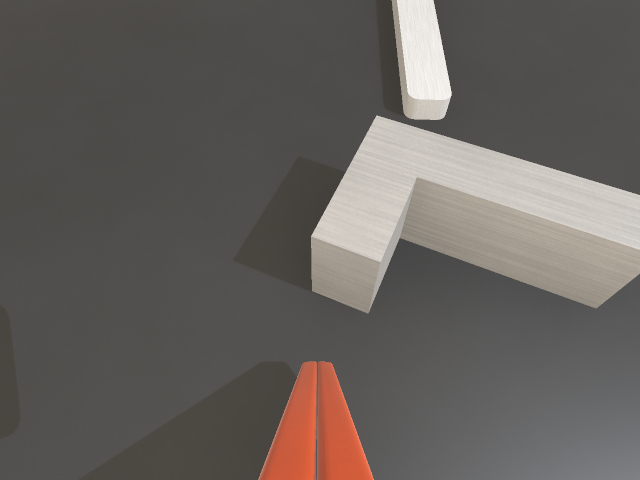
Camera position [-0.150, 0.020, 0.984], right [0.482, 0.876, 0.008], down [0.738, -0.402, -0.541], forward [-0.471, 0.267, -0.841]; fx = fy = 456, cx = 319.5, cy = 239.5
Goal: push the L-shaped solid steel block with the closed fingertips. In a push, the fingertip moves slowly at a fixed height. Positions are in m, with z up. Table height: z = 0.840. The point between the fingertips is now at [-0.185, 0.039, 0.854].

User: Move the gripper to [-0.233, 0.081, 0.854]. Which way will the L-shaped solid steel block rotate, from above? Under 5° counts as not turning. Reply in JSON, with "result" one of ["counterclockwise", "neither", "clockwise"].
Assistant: {"result": "clockwise"}

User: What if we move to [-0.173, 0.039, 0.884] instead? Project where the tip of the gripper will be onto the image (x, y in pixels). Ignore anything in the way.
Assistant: [342, 374]

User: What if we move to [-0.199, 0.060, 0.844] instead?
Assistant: [350, 310]
